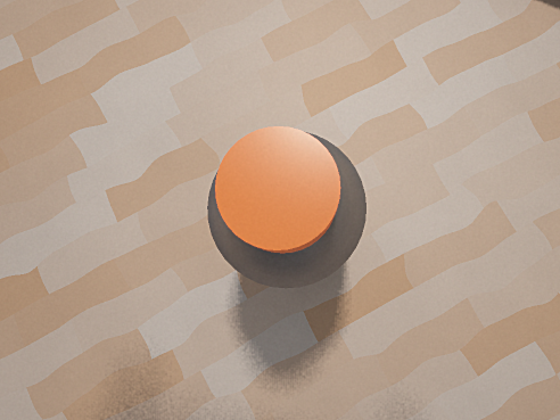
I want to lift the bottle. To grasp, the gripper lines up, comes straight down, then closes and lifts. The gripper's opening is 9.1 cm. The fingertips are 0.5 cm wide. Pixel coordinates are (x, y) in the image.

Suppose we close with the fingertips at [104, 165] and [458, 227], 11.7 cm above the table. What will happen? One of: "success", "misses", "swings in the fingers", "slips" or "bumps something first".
success
